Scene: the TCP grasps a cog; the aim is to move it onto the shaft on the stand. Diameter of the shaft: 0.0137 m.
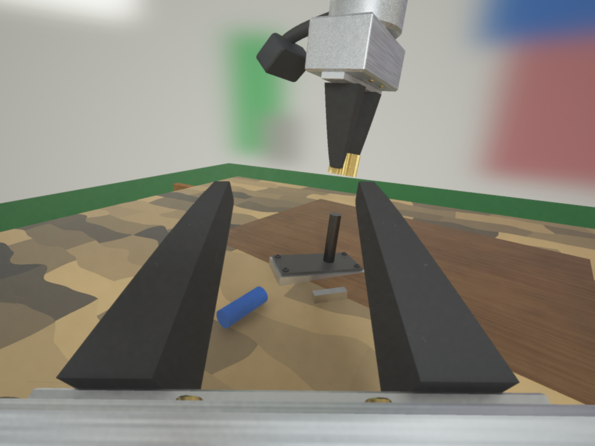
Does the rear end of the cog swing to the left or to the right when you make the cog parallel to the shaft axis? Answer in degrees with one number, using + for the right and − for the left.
-3
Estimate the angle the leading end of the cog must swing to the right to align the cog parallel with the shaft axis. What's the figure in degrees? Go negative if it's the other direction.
3
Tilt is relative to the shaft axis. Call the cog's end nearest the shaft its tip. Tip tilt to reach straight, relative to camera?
6° away from the camera.
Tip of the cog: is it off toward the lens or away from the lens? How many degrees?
Toward the lens, 6°
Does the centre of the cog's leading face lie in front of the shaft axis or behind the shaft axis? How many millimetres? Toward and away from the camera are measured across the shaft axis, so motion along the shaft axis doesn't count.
Unclear from this view: probably between 12 mm in front and 7 mm behind. I'd look again from closer, or from another side.
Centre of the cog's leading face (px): (341, 174)
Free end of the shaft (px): (335, 214)
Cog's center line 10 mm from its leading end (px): (343, 165)
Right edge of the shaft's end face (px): (341, 215)
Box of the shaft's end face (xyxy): [329, 212, 341, 216]
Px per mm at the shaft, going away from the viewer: 0.2
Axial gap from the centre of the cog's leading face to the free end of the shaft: 46 mm
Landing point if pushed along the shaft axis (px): (335, 213)
